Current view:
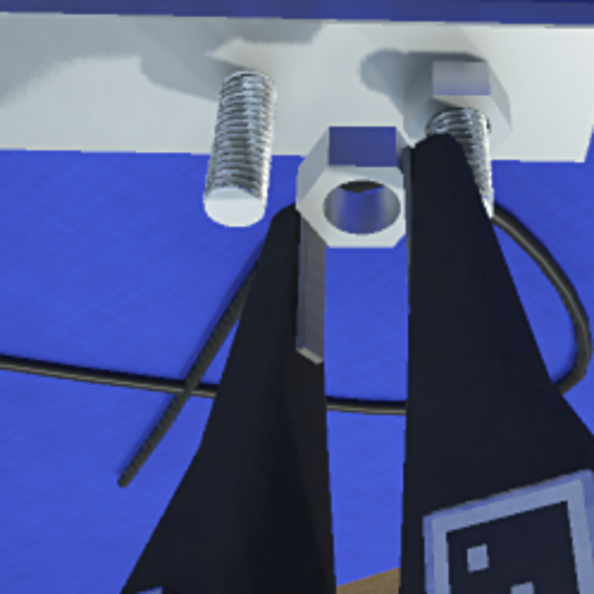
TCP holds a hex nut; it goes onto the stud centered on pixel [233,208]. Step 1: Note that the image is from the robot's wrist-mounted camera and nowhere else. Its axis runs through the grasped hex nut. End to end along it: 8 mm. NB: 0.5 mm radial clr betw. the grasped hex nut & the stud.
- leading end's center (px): [361, 166]
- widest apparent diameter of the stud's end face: 62 px
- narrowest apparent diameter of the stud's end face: 39 px
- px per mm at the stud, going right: 6.4
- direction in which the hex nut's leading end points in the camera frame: [-0.01, -0.74, 0.68]
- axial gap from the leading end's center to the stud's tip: 2.1 mm
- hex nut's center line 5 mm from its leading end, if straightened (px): [361, 192]
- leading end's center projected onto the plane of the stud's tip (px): [361, 156]
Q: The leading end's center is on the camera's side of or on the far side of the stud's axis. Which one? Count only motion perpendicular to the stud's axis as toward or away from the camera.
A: camera's side
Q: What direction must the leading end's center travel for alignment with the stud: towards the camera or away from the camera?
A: away
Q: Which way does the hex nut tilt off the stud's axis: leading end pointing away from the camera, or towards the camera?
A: away
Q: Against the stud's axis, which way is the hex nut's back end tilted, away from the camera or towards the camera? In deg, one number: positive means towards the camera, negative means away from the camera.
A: 4
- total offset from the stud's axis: 23.6 mm
